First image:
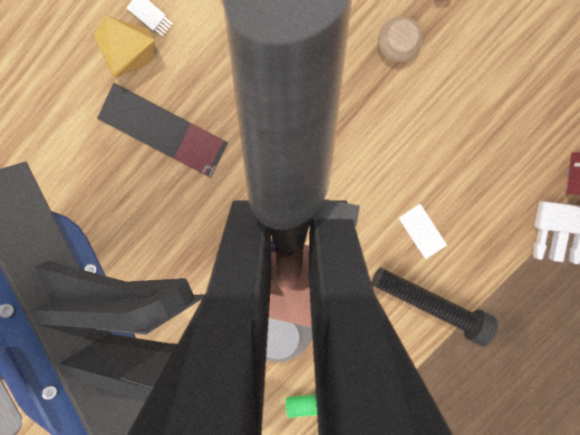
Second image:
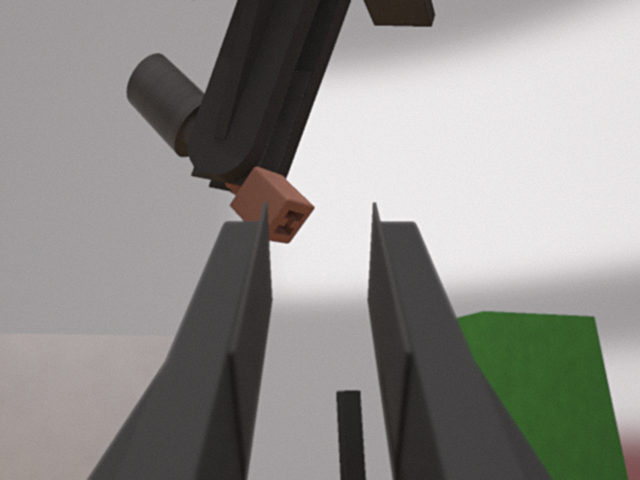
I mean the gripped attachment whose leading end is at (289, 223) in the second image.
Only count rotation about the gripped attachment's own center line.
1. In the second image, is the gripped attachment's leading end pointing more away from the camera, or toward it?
Toward
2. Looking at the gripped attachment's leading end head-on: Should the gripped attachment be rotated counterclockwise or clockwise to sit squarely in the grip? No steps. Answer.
Clockwise
